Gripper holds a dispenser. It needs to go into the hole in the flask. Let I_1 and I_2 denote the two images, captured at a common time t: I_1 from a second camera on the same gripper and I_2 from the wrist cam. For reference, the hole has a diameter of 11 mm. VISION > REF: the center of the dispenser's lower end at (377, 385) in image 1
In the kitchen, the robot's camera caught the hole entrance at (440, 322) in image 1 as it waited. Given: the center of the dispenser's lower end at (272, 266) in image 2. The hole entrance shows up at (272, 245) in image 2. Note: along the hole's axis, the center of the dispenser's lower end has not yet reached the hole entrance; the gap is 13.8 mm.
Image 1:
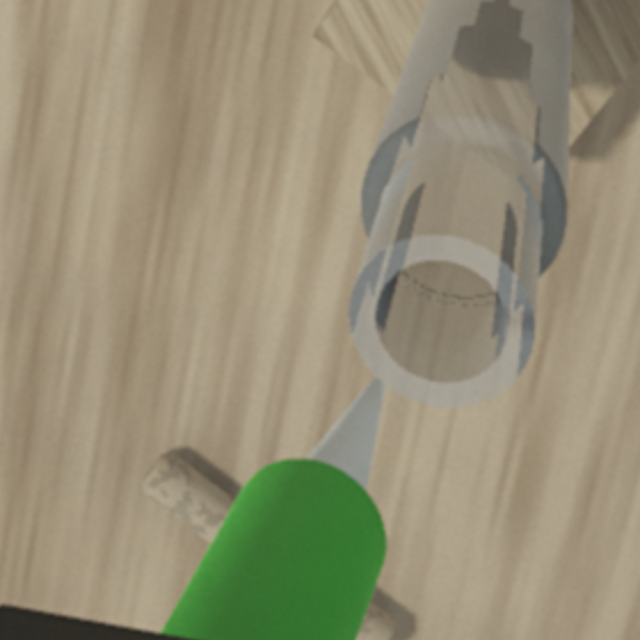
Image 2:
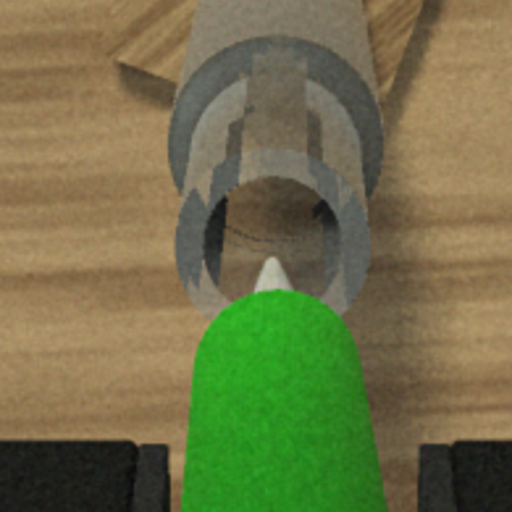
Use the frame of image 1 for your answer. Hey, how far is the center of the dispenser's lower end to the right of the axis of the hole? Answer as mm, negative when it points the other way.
-3.7
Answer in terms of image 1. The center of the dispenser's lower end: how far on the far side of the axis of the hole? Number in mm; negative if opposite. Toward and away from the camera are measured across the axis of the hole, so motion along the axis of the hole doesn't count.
-0.3
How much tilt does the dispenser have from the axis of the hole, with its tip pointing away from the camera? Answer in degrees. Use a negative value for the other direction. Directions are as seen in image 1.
2
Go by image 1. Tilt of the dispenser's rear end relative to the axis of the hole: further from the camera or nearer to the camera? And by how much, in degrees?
2° nearer
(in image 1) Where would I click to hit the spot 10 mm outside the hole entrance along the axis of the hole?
(429, 378)
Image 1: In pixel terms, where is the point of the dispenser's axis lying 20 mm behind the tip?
(315, 519)
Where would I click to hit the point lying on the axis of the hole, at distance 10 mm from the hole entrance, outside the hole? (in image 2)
(270, 297)
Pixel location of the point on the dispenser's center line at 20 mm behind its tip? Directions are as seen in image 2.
(276, 366)
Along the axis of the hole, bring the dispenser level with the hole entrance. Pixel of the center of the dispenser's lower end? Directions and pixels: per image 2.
(274, 198)
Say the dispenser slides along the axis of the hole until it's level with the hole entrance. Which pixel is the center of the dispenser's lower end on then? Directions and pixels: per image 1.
(397, 306)
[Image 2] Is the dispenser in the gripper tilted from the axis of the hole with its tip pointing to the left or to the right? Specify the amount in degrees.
1° left
